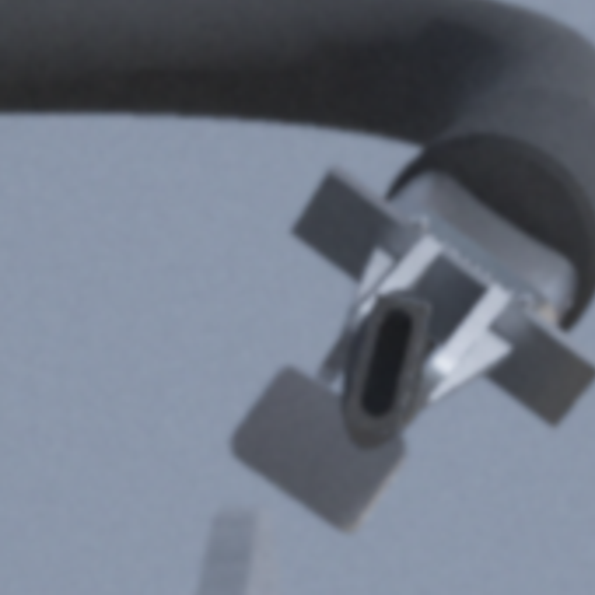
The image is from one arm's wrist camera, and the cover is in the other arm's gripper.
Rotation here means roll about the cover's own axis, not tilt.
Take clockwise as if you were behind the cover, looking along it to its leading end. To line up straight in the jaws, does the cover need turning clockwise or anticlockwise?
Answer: Anticlockwise

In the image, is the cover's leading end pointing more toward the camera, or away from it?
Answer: Toward

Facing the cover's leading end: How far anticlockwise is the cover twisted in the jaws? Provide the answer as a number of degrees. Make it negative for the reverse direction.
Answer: 22
